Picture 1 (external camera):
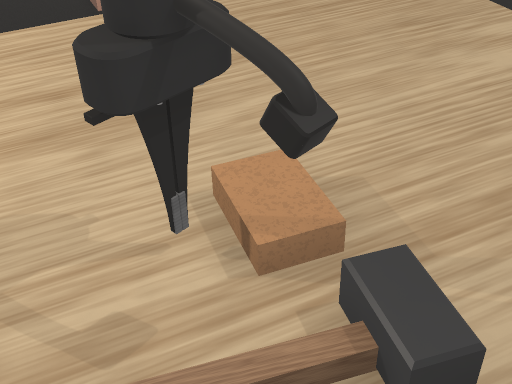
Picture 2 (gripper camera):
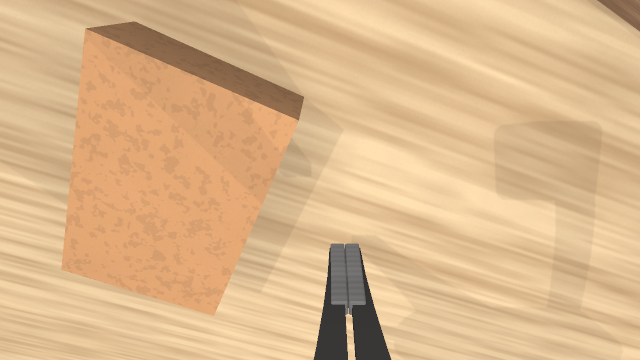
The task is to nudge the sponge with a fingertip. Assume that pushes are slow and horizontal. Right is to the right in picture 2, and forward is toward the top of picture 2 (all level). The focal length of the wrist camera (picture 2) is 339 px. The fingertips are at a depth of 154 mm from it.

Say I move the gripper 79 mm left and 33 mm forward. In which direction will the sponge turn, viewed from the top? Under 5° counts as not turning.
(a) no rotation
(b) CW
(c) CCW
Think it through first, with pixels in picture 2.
The push goes from (344, 249) to (154, 183).
In picture 2, it goes mostly left.
The center of mass is at (178, 186). Projected to the push's height, it's at (175, 190).
The push's line passes through the center of mass.
Pushing left, through the center of mass, slides it with almost no turn.
Answer: a

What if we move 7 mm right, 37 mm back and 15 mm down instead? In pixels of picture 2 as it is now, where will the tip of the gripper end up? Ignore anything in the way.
(354, 283)

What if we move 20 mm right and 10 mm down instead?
(385, 236)
